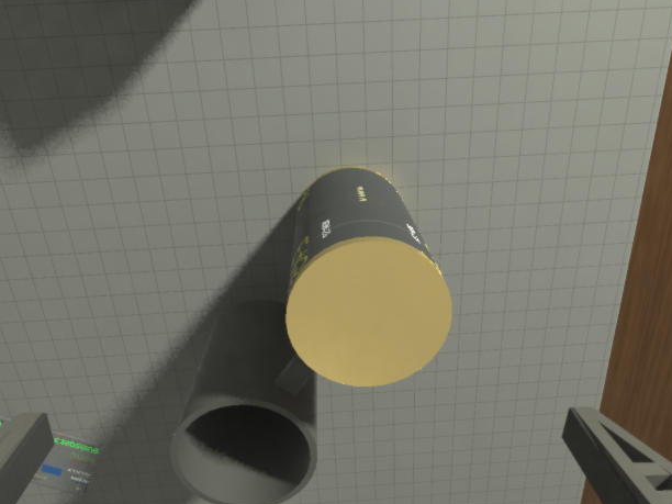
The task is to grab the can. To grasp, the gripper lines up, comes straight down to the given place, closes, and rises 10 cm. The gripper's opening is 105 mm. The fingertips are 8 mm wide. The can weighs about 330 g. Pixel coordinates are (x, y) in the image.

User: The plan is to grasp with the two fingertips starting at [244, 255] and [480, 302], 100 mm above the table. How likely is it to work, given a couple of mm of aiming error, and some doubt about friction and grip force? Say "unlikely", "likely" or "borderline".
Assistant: likely
